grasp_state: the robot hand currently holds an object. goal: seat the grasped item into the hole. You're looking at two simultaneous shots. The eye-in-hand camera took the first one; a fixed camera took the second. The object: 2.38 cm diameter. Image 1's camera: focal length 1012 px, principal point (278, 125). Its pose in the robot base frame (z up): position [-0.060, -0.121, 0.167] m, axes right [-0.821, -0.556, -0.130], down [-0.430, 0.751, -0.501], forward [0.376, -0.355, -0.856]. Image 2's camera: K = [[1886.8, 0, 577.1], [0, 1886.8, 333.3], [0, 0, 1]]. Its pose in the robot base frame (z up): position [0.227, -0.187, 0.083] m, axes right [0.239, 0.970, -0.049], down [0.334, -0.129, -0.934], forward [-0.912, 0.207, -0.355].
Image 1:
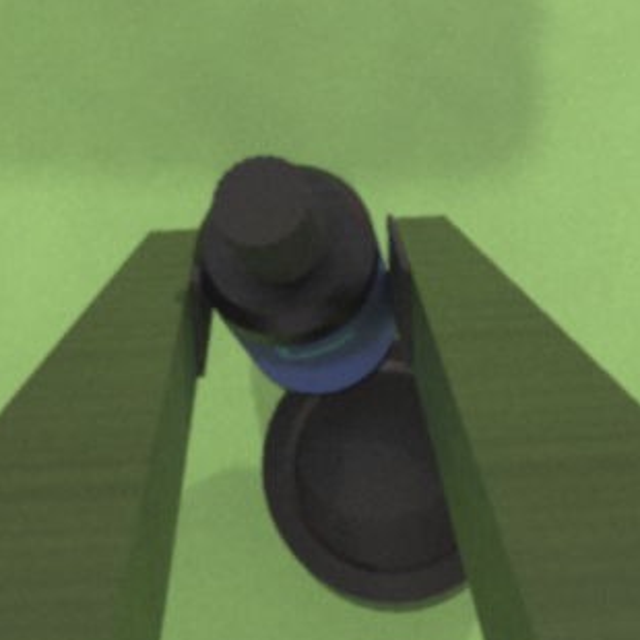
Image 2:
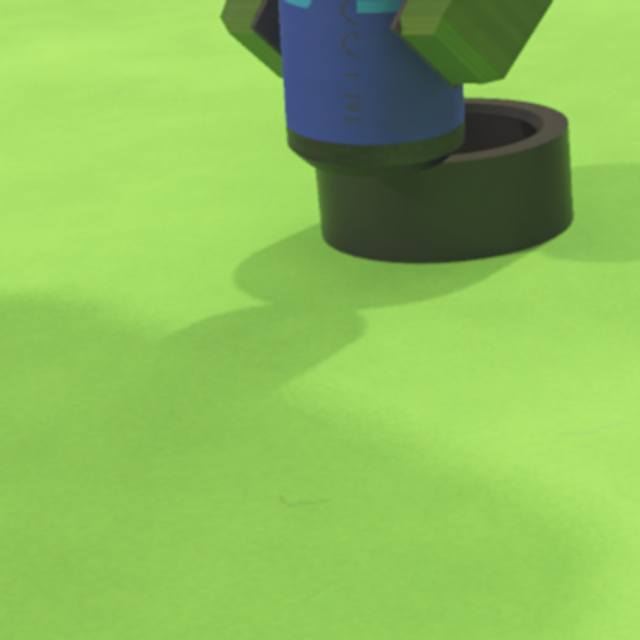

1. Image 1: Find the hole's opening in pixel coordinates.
(387, 462)

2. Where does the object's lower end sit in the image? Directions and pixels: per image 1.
(322, 324)

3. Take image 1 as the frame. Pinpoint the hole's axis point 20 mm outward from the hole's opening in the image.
(382, 428)

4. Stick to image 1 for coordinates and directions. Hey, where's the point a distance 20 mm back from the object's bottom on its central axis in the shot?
(299, 277)

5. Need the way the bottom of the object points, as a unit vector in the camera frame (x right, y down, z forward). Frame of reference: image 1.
[0.20, 0.49, 0.85]

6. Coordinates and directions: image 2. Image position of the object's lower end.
(376, 153)

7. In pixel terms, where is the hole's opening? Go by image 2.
(440, 128)

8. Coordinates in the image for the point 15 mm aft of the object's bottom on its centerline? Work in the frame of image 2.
(372, 44)

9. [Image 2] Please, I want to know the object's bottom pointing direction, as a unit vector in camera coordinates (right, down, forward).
[-0.01, 0.92, 0.39]

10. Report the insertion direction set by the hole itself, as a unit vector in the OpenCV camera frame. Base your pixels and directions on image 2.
[0.05, 0.93, 0.36]

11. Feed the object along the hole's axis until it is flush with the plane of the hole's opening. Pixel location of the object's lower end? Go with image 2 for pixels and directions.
(378, 170)

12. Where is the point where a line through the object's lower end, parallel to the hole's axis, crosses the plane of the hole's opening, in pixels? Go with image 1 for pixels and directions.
(324, 329)

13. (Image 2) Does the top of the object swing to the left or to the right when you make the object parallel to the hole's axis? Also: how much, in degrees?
3° left

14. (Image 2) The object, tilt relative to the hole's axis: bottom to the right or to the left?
Left

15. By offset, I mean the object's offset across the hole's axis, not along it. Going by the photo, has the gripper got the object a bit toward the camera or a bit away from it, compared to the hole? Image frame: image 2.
A bit toward the camera, 20.2 mm.

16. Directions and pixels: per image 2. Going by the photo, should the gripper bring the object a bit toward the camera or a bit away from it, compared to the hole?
A bit away from the camera, 20.2 mm.

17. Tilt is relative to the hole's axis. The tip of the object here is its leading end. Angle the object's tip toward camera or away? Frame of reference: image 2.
toward

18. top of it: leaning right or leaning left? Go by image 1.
left

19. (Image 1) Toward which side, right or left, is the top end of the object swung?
left
